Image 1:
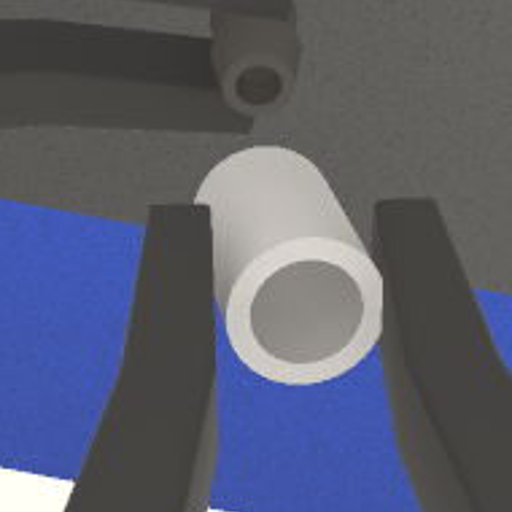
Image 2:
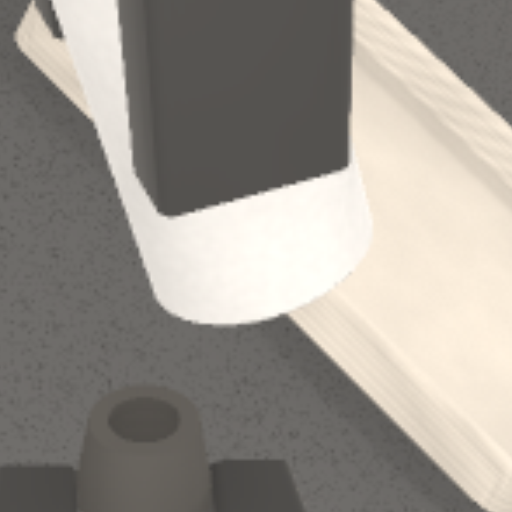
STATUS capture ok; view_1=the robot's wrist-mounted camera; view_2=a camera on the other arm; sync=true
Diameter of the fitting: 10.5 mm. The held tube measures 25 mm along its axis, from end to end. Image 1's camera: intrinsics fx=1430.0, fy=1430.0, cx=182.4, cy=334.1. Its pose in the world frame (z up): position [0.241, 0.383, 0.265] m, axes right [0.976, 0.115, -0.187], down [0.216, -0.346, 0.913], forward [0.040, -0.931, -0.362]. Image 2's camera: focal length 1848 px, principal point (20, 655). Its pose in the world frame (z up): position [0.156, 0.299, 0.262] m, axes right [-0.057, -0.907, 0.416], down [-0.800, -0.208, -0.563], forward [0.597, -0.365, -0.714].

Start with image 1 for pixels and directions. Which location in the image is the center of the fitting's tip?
(258, 85)
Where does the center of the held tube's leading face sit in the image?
(261, 212)
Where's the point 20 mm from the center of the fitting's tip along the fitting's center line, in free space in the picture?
(267, 195)
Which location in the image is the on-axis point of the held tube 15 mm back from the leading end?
(287, 268)
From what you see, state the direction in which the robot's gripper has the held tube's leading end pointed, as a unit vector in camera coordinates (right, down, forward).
[-0.12, -0.45, 0.88]
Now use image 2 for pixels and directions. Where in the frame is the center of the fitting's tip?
(144, 419)
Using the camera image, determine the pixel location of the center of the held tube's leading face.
(262, 257)
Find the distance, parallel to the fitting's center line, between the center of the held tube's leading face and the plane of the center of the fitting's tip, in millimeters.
12.2 mm
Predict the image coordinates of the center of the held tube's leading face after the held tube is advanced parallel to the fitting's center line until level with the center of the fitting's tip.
(252, 398)
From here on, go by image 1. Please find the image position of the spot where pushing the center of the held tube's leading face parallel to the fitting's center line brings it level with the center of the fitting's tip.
(257, 146)
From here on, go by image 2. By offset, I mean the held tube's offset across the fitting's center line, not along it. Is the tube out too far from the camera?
Yes
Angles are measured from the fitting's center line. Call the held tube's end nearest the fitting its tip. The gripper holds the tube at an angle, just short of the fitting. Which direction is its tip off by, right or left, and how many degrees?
Right, 17.3 degrees
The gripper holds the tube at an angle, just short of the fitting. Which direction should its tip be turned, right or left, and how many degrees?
Left, 17.3 degrees
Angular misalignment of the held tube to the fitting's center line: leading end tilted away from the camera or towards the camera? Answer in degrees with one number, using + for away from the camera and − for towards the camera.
-0.9
